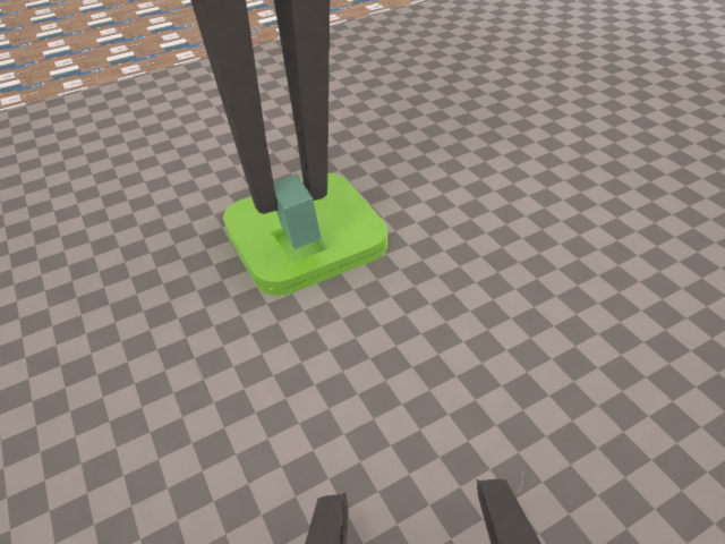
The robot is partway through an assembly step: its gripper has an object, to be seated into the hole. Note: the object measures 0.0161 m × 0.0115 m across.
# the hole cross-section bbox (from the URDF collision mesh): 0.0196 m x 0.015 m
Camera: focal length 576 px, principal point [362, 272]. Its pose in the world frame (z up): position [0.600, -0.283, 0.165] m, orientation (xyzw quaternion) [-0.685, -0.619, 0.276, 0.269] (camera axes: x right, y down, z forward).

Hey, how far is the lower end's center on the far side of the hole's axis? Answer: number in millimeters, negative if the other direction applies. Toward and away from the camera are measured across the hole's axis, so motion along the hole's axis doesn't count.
-4

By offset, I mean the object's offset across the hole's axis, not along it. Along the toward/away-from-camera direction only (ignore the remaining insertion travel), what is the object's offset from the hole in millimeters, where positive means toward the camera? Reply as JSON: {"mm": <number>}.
{"mm": 4}

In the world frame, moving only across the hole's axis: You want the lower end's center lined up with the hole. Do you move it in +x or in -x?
-x

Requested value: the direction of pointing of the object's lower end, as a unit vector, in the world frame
[-0.09, 0.06, -0.99]

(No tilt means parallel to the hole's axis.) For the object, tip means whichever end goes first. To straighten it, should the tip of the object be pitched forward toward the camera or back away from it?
The tip should be pitched forward toward the camera.

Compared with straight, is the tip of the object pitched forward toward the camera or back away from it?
The tip is pitched back away from the camera.

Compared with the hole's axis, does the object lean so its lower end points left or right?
Right

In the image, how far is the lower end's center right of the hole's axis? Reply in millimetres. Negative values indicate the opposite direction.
1

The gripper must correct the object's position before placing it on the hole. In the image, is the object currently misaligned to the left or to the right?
To the right

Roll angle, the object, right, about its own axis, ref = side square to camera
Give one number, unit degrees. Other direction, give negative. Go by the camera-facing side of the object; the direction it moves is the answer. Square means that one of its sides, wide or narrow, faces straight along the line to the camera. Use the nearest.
11

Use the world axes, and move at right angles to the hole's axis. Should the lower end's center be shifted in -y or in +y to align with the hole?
-y

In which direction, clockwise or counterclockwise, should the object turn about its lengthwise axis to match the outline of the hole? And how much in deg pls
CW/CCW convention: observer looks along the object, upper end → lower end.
Counterclockwise, 3 degrees

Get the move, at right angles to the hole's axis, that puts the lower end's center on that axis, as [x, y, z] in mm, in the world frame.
[-3.9, -1.7, 0.0]
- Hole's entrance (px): [298, 240]
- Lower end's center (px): [300, 231]
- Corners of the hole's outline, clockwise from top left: [273, 233], [305, 221], [325, 247], [291, 260]
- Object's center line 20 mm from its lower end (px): [291, 194]
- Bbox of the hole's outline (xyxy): [273, 221, 325, 260]
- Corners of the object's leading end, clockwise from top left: [280, 224], [306, 214], [321, 239], [294, 250]
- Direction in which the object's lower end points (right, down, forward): [0.09, 0.64, 0.76]
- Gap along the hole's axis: 8 mm
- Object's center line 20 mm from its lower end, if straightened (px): [294, 191]
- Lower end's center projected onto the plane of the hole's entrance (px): [302, 246]
